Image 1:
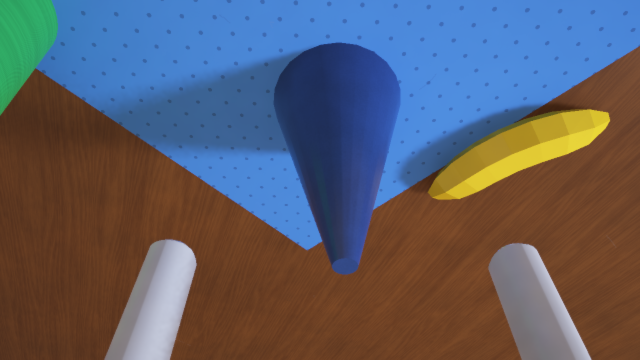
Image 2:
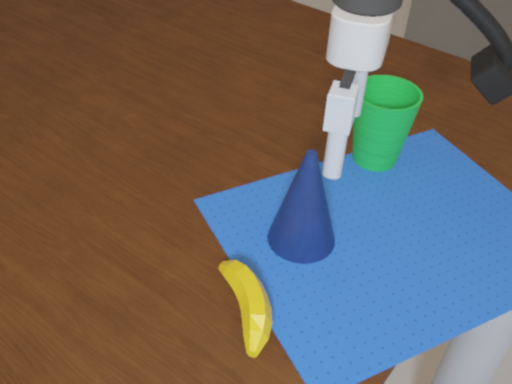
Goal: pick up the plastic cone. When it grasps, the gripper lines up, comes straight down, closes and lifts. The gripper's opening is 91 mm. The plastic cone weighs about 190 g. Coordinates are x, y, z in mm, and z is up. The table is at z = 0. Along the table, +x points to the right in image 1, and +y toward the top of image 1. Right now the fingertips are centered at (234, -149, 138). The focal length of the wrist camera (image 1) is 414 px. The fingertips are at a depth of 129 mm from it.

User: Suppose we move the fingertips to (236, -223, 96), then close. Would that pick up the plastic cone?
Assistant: No

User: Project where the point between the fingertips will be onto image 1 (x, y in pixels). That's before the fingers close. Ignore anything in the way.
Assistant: (337, 281)

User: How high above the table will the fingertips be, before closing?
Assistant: 96 mm
